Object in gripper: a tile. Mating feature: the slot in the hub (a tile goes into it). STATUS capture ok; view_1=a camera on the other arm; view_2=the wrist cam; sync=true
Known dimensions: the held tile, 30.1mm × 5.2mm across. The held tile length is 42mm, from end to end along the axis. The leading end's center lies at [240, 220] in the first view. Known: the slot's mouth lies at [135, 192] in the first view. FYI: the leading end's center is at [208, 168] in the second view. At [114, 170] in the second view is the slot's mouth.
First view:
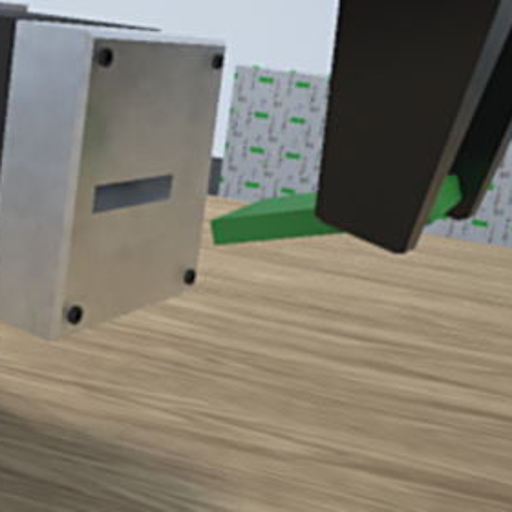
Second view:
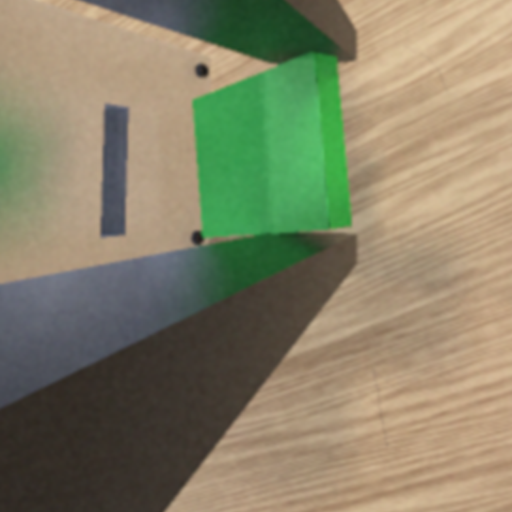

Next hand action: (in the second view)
Tilt the tile's tail end 6° toward the bottom of the picture and 19° away from the viewer, pivoting on its leading end. Roll it 2° clockwise, as seen from its tail end. Then push it straight in.
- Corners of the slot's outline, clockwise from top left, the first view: [95, 185], [173, 173], [170, 199], [91, 214]
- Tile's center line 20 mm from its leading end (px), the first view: [331, 210]
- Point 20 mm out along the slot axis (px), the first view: [207, 213]
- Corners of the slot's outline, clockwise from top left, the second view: [104, 102], [128, 107], [125, 235], [100, 237]
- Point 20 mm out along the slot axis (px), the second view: [181, 170]
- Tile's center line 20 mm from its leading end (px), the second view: [260, 156]
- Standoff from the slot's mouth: 28 mm
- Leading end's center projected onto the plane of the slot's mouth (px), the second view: [113, 169]
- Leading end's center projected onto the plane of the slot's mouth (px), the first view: [136, 190]
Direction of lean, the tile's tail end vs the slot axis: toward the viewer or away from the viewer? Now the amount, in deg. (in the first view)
0°
